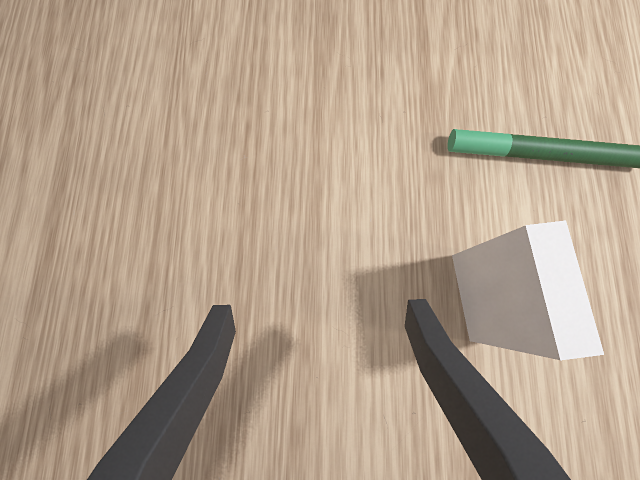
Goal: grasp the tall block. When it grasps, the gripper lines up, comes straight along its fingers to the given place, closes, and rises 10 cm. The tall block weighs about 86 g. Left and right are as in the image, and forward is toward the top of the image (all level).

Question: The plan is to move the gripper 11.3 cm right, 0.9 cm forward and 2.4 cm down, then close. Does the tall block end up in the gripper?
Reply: Yes
